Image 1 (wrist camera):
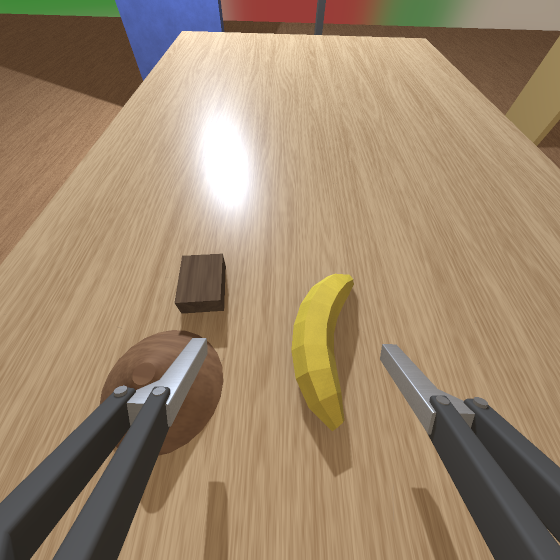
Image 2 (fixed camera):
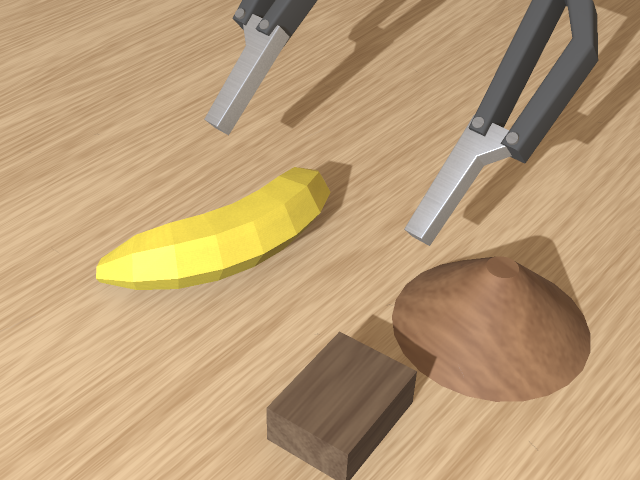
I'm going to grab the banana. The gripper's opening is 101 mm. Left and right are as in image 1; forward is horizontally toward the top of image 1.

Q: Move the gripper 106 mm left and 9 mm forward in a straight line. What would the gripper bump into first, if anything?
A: Nothing
